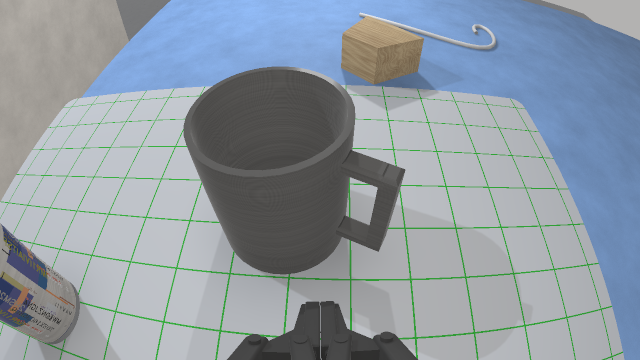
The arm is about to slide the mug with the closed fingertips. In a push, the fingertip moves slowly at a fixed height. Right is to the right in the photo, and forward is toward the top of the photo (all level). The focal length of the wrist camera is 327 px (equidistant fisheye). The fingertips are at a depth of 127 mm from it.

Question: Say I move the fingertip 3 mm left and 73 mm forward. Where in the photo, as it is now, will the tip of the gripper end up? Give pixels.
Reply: (315, 187)

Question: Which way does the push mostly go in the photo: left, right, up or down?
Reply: up

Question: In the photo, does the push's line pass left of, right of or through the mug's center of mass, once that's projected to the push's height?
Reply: Right of it

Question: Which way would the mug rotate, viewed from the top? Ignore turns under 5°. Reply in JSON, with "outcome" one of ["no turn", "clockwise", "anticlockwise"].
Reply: {"outcome": "anticlockwise"}
